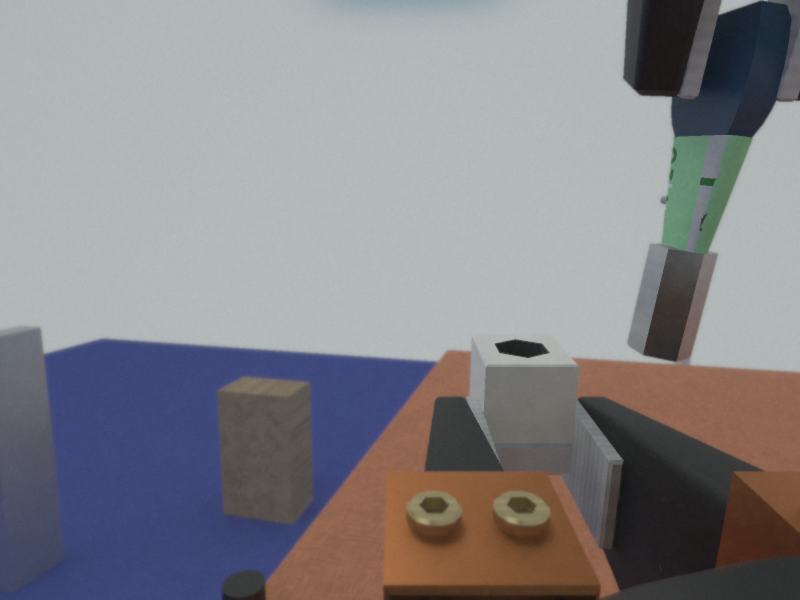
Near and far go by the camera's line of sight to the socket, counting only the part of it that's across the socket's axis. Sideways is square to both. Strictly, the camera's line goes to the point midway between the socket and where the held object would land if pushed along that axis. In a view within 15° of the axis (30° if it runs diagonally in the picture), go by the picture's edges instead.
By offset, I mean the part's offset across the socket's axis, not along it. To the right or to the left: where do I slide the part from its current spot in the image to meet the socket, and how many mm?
To the left, 24.4 mm
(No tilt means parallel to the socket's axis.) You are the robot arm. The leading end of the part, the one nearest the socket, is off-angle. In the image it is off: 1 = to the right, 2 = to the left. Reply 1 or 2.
2
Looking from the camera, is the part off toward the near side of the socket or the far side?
Near side
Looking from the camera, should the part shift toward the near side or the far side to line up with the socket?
Far side
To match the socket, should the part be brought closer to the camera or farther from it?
Farther
